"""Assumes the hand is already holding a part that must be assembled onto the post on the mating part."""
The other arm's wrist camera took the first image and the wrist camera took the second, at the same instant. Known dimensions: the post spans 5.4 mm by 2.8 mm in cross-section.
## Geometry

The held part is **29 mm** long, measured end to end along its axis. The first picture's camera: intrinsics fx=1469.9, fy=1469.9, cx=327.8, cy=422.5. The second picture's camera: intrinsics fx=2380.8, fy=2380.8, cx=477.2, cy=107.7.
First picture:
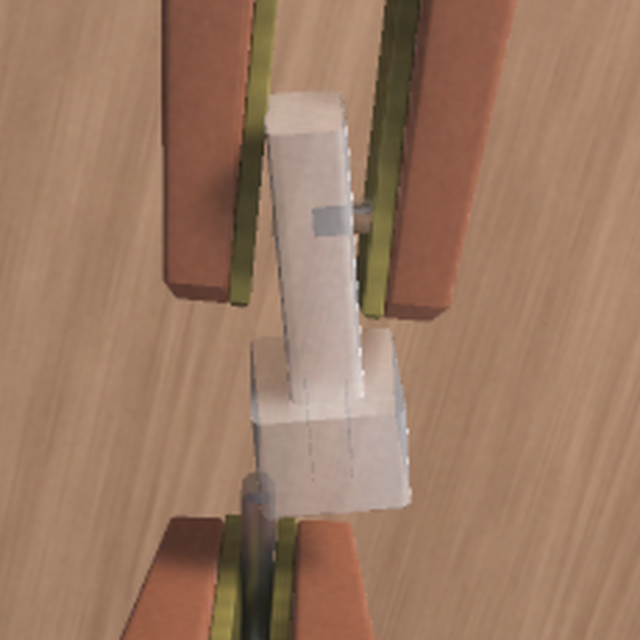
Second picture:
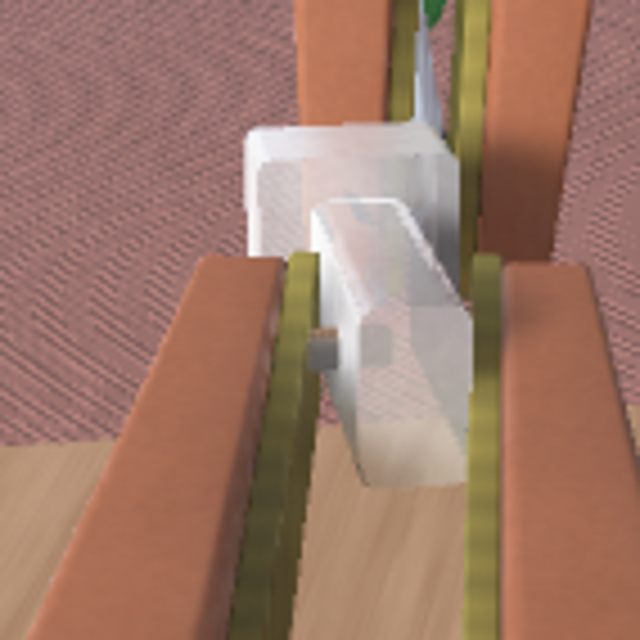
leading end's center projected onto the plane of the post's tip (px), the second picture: (341, 225)
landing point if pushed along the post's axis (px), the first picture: (331, 490)
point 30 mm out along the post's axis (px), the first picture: (263, 110)
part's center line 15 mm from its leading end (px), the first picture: (318, 296)
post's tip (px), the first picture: (258, 482)
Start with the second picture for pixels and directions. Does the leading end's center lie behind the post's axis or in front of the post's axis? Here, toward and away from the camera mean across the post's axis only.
in front
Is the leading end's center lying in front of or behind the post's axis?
in front
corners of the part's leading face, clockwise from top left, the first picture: (260, 428), (395, 417), (411, 509), (261, 522)
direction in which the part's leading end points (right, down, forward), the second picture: [-0.17, -0.21, 0.96]
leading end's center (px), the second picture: (342, 238)
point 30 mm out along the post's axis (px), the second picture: (471, 483)
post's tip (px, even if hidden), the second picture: (437, 244)
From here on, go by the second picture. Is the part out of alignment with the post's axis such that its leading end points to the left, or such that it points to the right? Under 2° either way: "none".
left
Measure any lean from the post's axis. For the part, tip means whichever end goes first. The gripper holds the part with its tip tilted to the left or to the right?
The tip is tilted to the left.
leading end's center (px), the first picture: (332, 466)
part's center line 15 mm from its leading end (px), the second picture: (375, 311)
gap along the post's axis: 2 mm
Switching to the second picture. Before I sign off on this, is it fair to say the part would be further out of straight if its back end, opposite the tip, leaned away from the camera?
No
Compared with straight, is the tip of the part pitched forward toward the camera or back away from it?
The tip is pitched back away from the camera.
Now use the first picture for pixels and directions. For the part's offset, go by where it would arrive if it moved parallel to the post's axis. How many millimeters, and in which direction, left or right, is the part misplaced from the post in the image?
6 mm, right
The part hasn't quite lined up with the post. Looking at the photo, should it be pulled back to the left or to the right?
It should be pulled back to the left.
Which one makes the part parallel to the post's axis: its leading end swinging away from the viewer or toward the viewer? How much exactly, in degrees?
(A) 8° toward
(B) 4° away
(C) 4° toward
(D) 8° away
A
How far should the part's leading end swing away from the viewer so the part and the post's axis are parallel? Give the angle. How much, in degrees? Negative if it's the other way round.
-8
